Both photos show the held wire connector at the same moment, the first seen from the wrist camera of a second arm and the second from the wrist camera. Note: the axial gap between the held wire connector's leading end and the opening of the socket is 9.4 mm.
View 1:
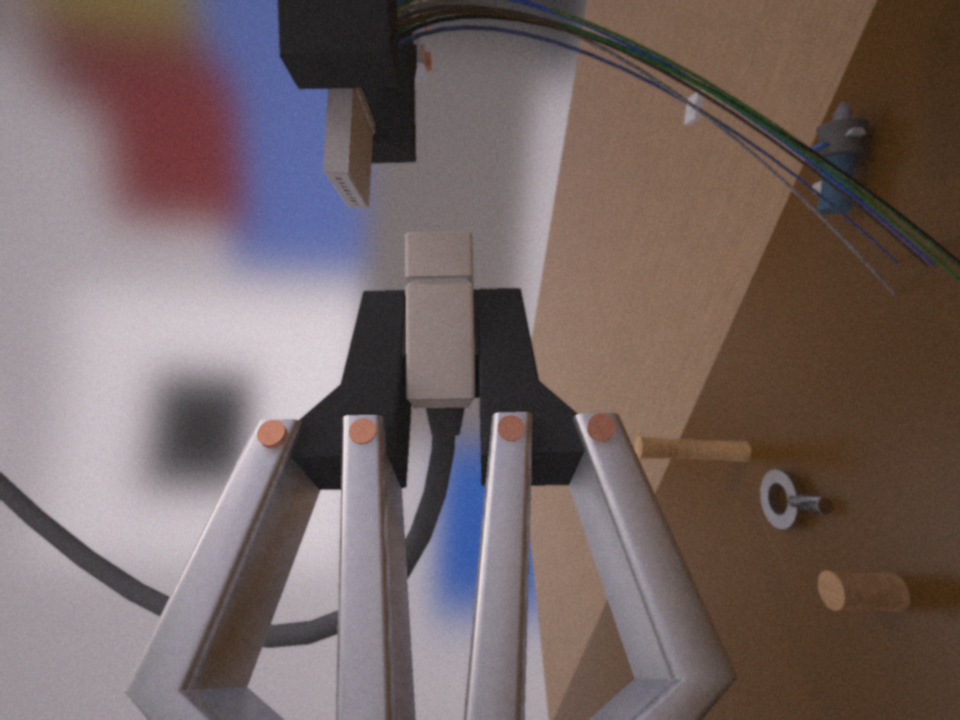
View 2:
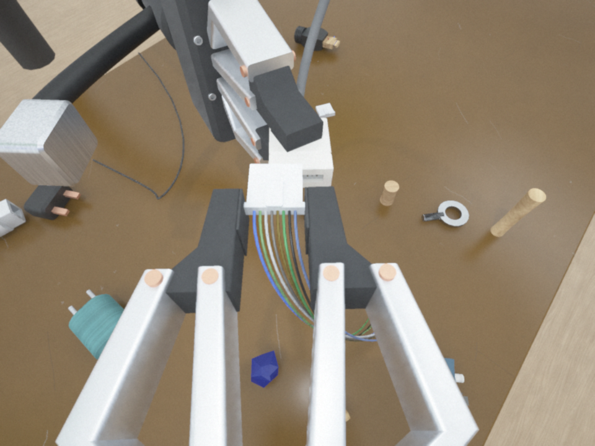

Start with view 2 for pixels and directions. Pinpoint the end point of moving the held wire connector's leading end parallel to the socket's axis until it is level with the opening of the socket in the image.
(276, 149)
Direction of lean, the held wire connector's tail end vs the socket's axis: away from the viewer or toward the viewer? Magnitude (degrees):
Away, 4 degrees
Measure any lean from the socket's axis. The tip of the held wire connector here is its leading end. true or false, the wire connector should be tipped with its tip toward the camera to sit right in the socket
false
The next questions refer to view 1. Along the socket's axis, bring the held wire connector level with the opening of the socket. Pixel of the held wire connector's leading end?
(348, 238)
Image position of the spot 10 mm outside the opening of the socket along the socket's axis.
(442, 206)
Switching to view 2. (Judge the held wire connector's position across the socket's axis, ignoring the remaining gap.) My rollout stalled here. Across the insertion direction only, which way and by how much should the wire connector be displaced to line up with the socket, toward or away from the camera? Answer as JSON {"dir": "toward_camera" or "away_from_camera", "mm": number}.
{"dir": "away_from_camera", "mm": 18.1}
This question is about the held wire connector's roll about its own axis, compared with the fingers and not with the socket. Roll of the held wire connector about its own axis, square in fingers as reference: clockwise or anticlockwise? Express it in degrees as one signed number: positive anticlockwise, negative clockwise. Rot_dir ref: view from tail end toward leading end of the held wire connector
0
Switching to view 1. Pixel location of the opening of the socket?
(443, 251)
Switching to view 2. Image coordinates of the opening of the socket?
(300, 178)
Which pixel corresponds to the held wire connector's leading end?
(276, 167)
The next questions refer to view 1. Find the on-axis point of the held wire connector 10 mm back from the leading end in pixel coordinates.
(350, 142)
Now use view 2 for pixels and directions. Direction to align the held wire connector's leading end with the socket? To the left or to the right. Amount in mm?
Right, 9.7 mm
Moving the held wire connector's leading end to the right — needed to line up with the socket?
Yes
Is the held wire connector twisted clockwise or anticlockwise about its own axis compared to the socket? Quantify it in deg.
Anticlockwise, 1 degree
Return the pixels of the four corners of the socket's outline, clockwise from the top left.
(278, 175), (323, 174), (322, 182), (278, 183)
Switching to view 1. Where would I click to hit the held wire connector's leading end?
(348, 192)
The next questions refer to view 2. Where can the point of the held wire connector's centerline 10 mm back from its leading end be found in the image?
(275, 189)
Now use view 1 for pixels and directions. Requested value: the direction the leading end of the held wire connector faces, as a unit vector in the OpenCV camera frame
[-0.04, 1.00, -0.04]
